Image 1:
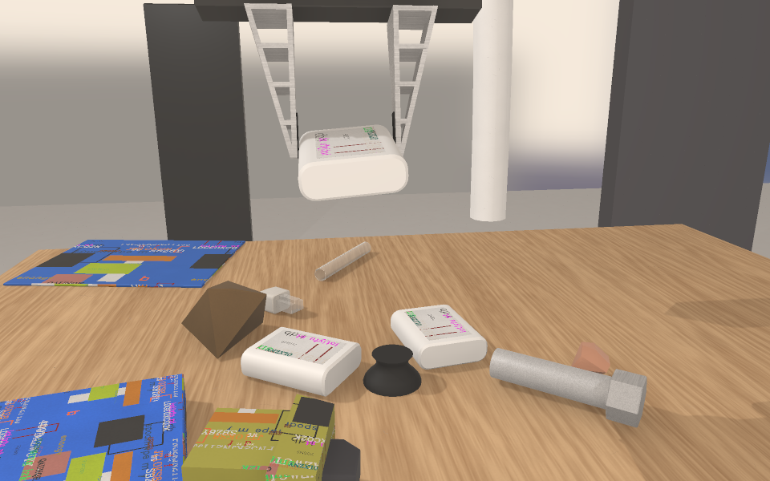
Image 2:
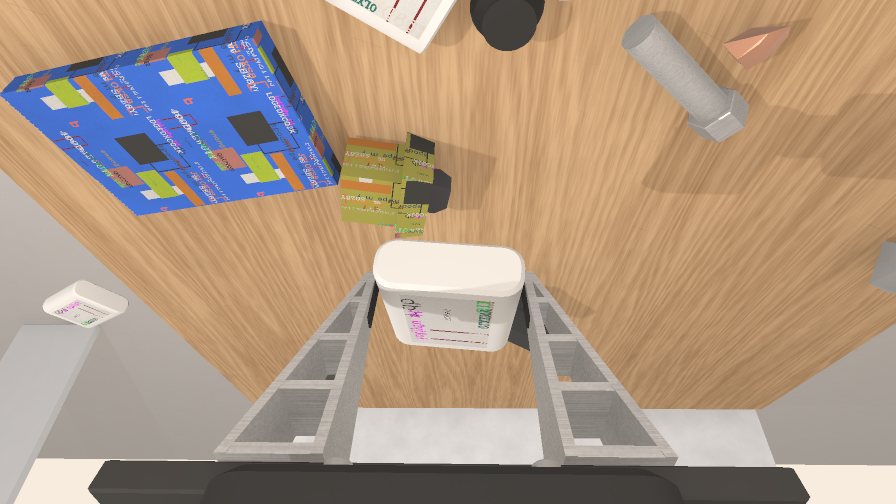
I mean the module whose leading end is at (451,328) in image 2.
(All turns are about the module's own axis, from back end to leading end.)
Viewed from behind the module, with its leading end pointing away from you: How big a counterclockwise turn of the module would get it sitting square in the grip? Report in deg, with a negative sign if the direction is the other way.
5
